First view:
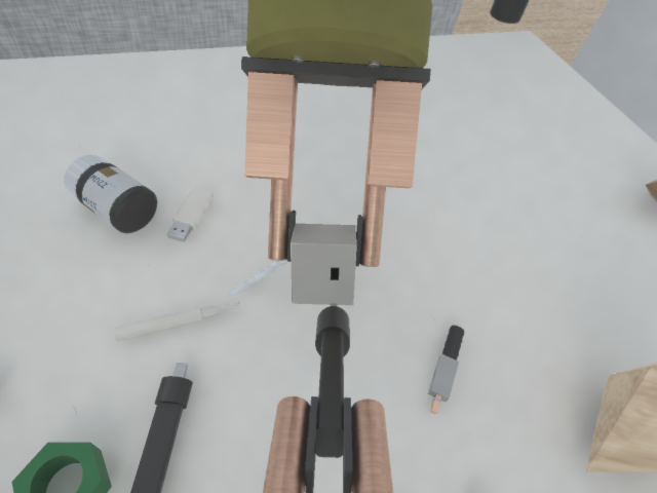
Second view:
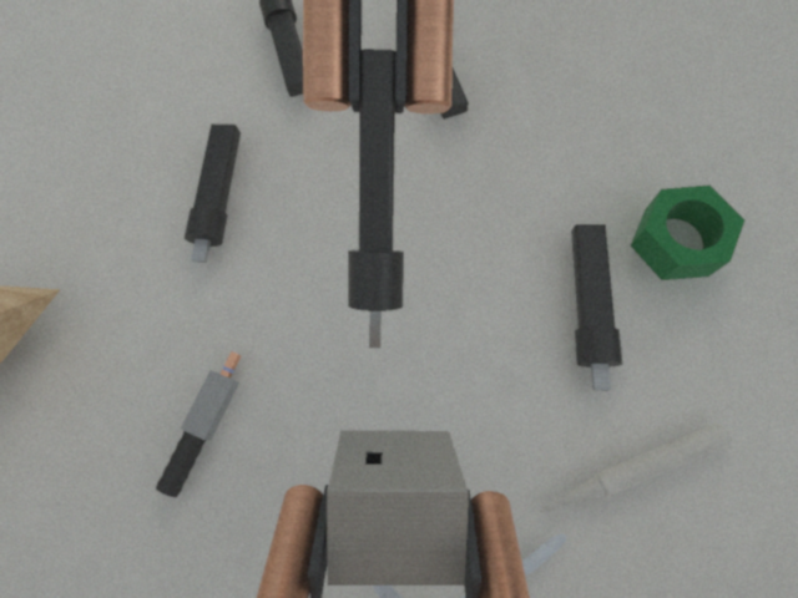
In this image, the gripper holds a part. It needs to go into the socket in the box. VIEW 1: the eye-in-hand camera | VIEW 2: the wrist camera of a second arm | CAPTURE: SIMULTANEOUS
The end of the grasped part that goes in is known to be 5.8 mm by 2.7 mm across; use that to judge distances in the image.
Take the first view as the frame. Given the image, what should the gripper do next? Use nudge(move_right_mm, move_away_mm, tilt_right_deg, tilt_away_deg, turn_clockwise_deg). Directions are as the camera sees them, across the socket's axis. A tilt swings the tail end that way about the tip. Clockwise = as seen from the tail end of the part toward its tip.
nudge(0.0, 0.0, 0, 0, 0)
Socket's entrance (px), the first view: (334, 274)
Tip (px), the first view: (333, 308)
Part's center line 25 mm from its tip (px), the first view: (332, 348)
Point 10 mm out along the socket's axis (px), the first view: (334, 285)
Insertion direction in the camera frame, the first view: [0.03, -0.46, 0.89]
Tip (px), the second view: (375, 345)
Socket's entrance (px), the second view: (373, 458)
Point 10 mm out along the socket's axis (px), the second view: (374, 419)
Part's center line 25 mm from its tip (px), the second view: (376, 240)
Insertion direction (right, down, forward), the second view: [-0.02, 0.99, 0.14]
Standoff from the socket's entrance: 28.5 mm
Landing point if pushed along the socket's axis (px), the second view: (373, 458)
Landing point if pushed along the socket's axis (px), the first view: (334, 274)
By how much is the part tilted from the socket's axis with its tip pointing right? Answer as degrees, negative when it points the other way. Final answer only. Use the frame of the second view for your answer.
0
